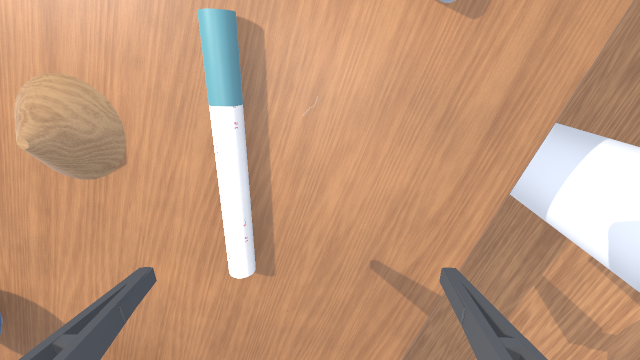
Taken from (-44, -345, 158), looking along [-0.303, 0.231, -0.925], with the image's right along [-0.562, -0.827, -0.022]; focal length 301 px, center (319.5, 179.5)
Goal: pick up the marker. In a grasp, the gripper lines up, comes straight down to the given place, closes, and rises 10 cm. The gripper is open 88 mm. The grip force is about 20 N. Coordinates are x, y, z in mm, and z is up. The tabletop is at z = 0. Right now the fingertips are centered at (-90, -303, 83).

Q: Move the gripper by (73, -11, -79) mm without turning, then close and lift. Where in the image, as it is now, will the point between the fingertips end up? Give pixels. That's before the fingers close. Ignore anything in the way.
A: (239, 47)

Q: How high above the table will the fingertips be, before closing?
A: 5 mm

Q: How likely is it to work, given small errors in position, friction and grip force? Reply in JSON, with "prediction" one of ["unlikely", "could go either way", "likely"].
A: {"prediction": "likely"}
